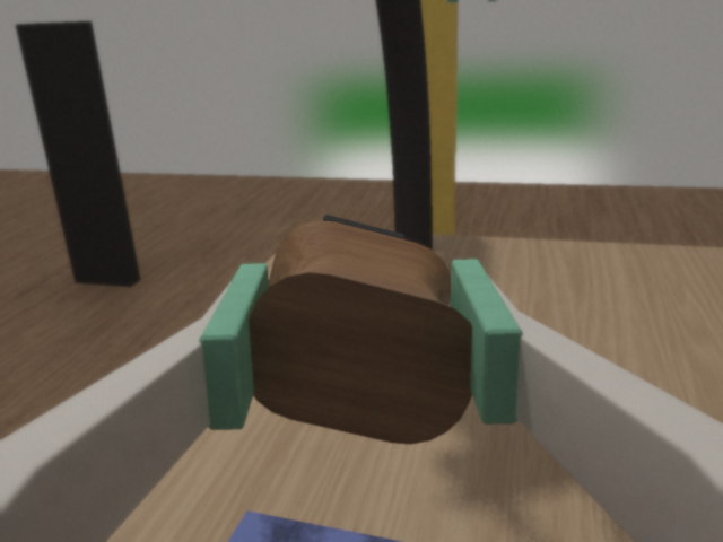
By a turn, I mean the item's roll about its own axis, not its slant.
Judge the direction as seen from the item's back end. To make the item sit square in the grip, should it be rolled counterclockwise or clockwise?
Counterclockwise

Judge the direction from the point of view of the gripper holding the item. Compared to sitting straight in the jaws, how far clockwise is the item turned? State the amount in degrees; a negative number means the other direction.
16

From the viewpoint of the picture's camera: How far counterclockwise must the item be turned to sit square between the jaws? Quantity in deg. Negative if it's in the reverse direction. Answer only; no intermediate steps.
16
